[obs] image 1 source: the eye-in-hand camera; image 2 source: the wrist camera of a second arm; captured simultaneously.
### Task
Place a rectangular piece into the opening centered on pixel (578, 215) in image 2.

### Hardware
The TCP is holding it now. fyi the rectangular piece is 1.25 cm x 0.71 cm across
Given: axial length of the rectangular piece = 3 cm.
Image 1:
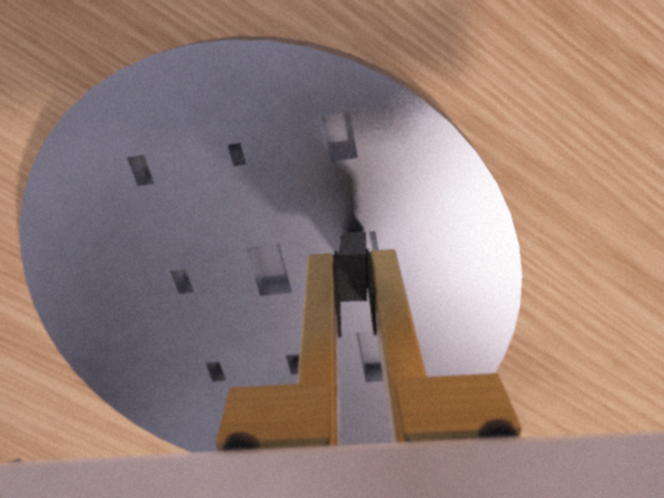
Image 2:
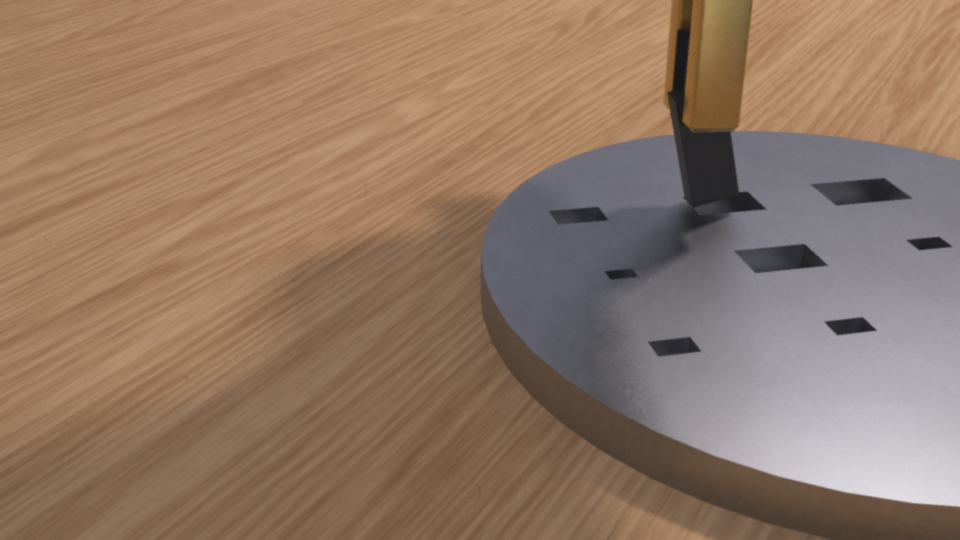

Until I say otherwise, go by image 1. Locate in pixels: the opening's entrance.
(340, 137)
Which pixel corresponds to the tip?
(355, 251)
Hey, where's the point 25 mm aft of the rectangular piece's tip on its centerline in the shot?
(353, 273)
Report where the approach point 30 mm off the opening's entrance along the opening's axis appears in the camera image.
(332, 173)
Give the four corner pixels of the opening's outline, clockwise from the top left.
(321, 116), (350, 111), (357, 157), (330, 162)
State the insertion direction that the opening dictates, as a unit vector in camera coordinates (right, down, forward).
[0.09, -0.47, 0.88]
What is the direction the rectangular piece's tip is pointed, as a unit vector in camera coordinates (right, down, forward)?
[0.08, -0.22, 0.97]
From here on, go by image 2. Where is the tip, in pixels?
(711, 195)
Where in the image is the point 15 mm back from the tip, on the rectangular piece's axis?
(703, 143)
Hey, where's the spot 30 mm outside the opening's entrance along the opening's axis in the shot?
(587, 103)
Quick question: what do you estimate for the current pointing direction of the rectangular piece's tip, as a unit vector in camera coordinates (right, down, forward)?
[0.24, 0.84, 0.48]
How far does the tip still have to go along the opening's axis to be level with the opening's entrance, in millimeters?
3.1 mm
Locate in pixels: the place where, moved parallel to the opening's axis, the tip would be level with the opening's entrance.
(710, 206)
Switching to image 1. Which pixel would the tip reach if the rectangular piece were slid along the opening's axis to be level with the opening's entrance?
(355, 247)
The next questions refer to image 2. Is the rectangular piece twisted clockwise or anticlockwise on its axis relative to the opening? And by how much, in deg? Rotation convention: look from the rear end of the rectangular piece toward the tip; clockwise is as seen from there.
clockwise, 6 degrees
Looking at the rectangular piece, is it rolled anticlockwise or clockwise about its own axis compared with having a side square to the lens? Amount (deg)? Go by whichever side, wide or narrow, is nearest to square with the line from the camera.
anticlockwise, 14 degrees
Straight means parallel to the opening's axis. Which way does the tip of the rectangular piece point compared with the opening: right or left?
Right
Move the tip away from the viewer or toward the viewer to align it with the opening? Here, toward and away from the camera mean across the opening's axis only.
toward
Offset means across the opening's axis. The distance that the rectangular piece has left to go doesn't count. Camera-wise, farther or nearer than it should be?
Farther
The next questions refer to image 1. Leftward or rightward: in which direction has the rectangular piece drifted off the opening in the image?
Rightward
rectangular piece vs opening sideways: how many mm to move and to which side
9.0 mm, left
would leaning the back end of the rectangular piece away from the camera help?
yes
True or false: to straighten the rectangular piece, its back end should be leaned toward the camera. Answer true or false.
false
